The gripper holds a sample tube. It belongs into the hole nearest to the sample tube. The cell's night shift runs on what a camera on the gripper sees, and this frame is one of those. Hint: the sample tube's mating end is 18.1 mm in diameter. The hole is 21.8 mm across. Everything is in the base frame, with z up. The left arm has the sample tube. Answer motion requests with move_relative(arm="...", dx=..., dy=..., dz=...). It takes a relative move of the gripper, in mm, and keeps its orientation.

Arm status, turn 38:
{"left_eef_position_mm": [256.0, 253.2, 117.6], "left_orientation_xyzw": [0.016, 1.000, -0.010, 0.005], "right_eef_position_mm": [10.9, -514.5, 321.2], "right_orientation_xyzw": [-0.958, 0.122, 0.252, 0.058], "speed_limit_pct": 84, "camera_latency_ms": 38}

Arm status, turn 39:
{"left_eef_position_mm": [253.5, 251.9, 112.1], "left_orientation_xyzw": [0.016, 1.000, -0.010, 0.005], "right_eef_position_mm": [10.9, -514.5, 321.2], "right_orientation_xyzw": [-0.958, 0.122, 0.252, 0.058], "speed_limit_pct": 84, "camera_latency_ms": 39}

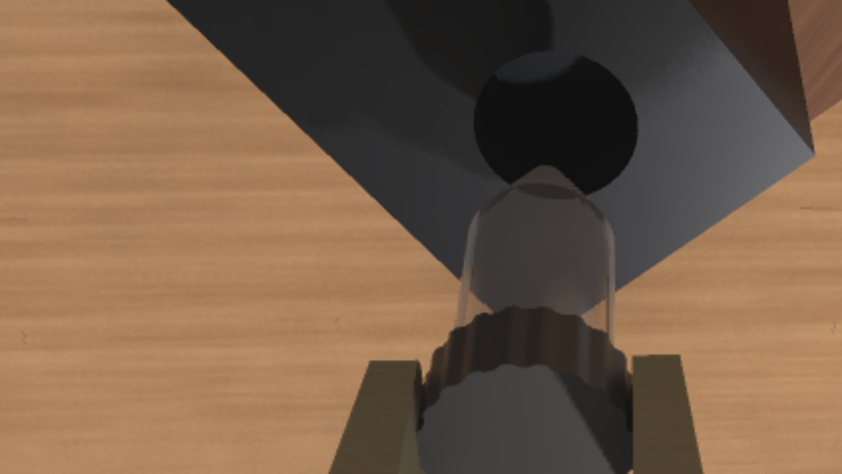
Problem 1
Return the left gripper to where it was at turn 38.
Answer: move_relative(arm="left", dx=2.5, dy=1.3, dz=5.5)

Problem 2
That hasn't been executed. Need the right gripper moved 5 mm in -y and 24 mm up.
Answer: move_relative(arm="right", dx=0.0, dy=-5.0, dz=24.0)
